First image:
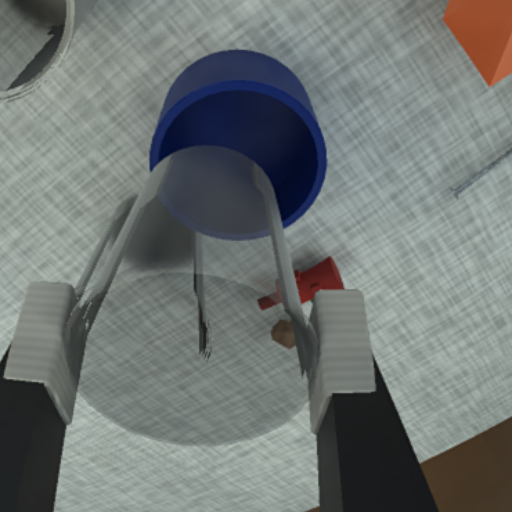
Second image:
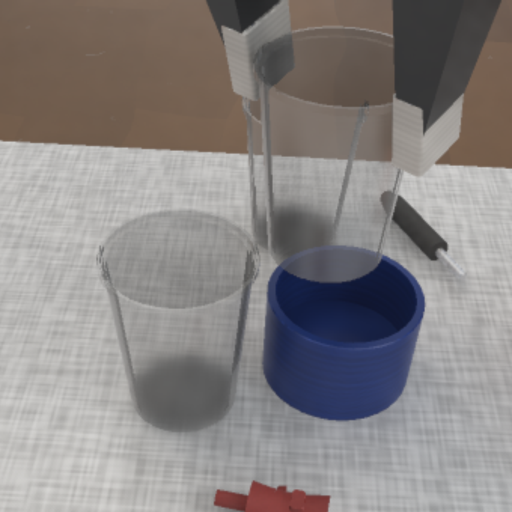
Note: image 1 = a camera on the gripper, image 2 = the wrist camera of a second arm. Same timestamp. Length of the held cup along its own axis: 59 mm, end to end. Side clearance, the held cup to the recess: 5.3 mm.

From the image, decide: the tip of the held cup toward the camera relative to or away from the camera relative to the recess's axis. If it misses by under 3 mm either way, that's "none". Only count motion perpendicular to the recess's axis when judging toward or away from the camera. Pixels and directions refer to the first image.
Away

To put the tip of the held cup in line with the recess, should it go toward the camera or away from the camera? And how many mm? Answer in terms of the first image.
Toward, 3.8 mm

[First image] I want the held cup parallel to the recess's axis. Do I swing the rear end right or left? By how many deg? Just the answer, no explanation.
Right, 1°
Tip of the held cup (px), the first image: (208, 207)
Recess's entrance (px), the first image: (238, 166)
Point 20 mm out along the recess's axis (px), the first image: (238, 200)
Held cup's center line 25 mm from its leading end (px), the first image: (202, 262)
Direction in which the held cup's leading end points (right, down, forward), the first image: [0.06, -0.47, 0.88]
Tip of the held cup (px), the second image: (325, 246)
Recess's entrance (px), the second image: (346, 293)
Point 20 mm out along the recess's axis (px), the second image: (353, 244)
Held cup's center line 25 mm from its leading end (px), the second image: (332, 177)
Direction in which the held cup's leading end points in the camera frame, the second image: [-0.02, 0.70, 0.72]
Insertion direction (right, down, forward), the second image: [-0.04, 0.69, 0.72]
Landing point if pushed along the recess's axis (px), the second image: (320, 287)
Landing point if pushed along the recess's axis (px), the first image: (210, 177)

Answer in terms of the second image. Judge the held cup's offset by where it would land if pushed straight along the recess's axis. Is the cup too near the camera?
No

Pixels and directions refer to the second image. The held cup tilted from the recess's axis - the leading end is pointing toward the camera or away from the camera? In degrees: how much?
0°

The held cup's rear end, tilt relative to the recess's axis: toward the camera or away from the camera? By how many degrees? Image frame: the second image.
0°
